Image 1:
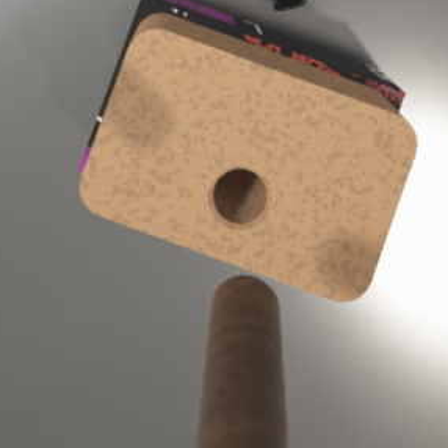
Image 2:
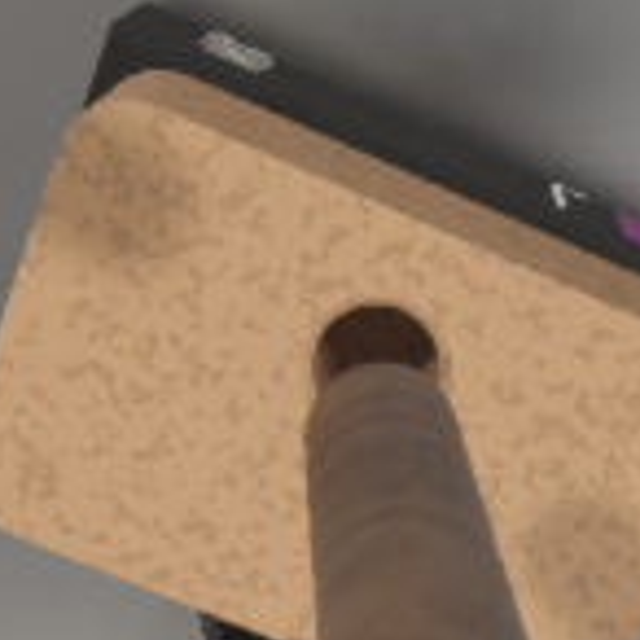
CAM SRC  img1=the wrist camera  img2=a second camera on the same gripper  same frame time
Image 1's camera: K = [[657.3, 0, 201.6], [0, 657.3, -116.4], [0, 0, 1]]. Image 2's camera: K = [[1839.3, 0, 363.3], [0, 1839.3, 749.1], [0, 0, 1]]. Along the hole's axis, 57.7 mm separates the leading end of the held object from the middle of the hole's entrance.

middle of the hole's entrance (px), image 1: (240,198)
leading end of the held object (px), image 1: (245,310)
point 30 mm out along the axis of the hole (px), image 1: (246,238)
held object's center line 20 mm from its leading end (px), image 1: (244,357)
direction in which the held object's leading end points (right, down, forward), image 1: [0.08, 0.02, 1.00]
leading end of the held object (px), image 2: (381,439)
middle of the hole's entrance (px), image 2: (375,371)
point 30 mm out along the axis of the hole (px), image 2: (367,427)
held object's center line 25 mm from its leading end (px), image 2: (393,503)
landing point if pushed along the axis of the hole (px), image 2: (394,329)
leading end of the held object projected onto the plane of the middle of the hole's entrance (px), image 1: (233,216)
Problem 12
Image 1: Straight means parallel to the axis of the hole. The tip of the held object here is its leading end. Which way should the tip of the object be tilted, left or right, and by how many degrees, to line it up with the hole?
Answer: Left, 5.3 degrees
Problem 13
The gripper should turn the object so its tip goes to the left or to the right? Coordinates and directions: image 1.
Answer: So the tip goes to the left.
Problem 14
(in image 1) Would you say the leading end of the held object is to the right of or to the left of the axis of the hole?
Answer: left
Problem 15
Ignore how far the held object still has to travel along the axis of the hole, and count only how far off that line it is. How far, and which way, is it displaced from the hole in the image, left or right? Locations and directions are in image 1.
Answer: 3.6 mm left
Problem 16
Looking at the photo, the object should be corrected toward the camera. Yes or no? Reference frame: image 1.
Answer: Yes
